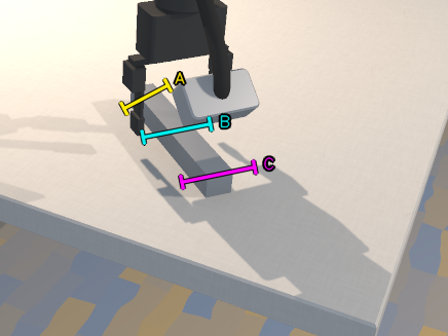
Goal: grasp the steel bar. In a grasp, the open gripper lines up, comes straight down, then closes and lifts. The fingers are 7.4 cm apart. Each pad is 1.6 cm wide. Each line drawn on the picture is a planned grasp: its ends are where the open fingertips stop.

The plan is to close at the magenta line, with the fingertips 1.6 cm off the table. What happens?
It swings in the fingers, since they grip too far from its center of mass.
